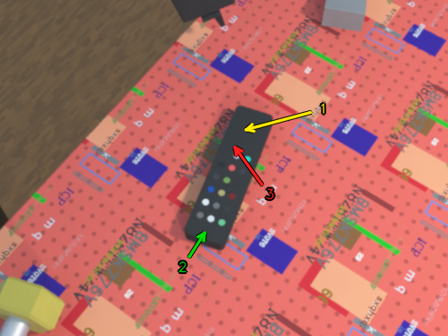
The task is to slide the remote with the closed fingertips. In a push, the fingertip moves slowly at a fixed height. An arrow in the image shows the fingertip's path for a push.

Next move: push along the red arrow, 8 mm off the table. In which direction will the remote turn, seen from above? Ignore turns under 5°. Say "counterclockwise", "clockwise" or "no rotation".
counterclockwise
